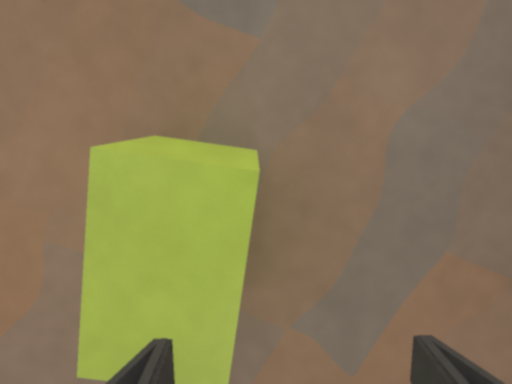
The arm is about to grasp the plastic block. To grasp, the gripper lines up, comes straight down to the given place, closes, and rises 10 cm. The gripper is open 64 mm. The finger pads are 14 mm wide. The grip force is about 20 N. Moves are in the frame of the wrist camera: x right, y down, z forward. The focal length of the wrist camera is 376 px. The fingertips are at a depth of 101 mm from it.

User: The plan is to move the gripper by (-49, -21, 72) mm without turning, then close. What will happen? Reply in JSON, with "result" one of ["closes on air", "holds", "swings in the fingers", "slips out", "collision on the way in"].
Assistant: {"result": "collision on the way in"}

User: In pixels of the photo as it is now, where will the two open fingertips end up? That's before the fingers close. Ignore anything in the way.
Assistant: (101, 244) and (240, 242)

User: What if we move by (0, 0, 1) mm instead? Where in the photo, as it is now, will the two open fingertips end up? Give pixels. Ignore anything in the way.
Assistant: (175, 359) and (409, 356)

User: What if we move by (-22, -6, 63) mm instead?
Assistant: (155, 283) and (301, 281)

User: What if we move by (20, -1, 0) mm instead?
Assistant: (247, 357) and (484, 354)
